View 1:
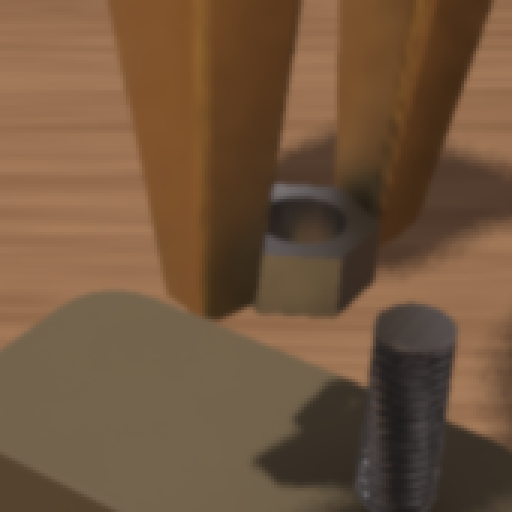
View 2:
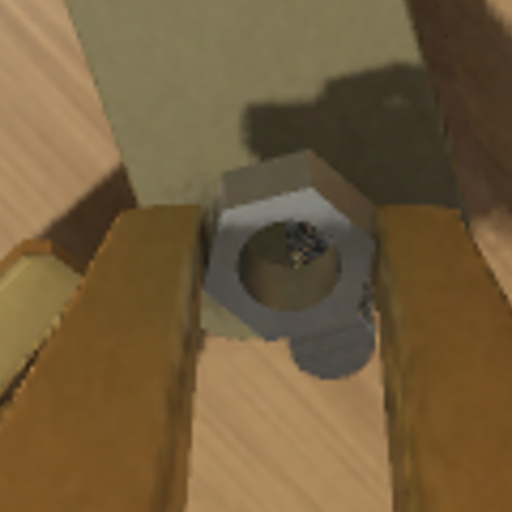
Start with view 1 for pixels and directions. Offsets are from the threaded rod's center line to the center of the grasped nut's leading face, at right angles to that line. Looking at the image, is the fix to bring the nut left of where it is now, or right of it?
The fix is to bring it right.

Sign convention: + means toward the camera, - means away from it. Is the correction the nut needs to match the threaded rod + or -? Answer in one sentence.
The correction is +.
